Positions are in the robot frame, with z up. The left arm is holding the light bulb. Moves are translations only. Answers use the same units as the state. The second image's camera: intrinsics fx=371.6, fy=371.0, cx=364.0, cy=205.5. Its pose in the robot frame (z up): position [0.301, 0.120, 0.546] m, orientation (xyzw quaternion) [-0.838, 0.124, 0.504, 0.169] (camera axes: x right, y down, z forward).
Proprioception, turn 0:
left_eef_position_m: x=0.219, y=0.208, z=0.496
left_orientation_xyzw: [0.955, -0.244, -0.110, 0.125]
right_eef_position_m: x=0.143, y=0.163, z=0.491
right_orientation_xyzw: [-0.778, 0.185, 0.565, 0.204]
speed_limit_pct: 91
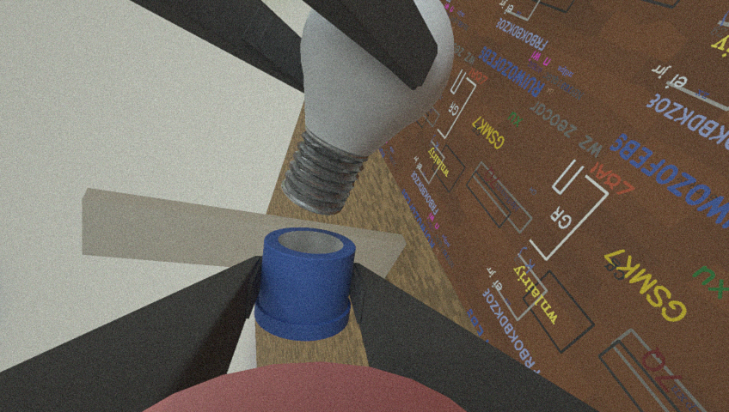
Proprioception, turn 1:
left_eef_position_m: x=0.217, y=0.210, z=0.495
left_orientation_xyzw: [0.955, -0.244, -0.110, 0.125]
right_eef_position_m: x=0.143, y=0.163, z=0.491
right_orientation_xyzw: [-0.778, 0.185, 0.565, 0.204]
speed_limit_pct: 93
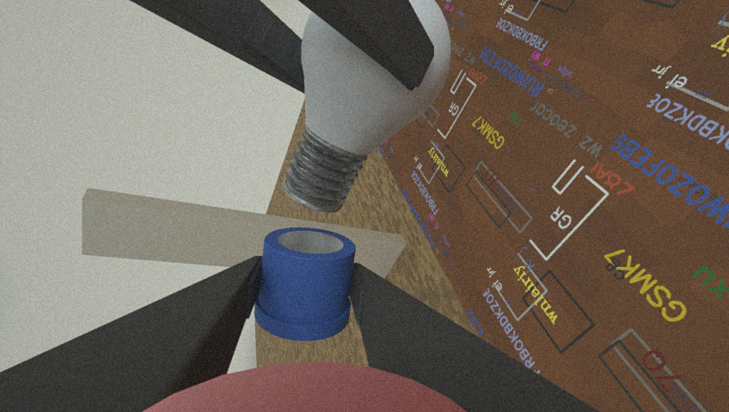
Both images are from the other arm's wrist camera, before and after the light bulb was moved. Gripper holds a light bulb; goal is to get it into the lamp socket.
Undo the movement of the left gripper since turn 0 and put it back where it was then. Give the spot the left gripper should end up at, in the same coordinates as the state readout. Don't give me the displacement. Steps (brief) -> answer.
Now at x=0.217, y=0.210, z=0.495
Move by x=0.002, y=-0.002, z=0.001
x: 0.217 + 0.002 = 0.219
y: 0.210 - 0.002 = 0.208
z: 0.495 + 0.001 = 0.496
Answer: x=0.219, y=0.208, z=0.496
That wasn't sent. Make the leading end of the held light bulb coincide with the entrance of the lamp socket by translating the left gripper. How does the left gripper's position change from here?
x=-0.016, y=-0.013, z=-0.006
